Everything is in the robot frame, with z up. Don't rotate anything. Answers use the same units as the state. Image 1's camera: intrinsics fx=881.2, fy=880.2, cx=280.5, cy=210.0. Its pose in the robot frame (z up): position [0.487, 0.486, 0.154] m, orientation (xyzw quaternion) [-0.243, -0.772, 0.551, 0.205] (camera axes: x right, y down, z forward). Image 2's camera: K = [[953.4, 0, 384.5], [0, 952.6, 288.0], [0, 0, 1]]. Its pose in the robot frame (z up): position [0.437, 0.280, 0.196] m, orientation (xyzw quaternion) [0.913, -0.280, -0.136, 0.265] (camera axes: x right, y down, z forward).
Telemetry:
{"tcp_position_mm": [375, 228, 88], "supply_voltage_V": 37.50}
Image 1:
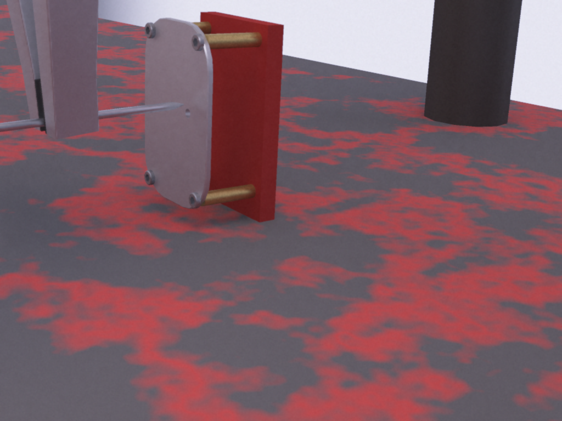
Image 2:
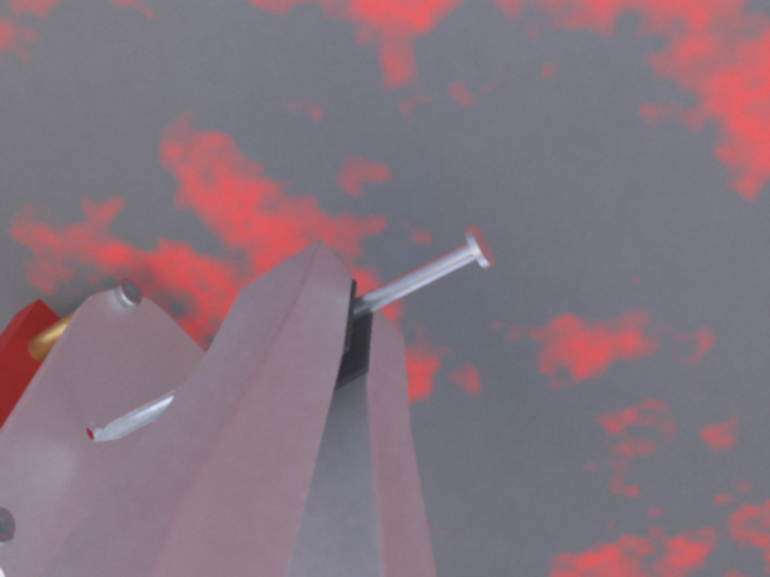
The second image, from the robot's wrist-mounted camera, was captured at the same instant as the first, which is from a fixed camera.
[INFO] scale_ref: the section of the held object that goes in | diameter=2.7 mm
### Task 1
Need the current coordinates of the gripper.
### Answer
[375, 228, 88]

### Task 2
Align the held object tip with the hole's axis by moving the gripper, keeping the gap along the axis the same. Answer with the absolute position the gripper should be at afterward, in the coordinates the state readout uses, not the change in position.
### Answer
[375, 228, 85]
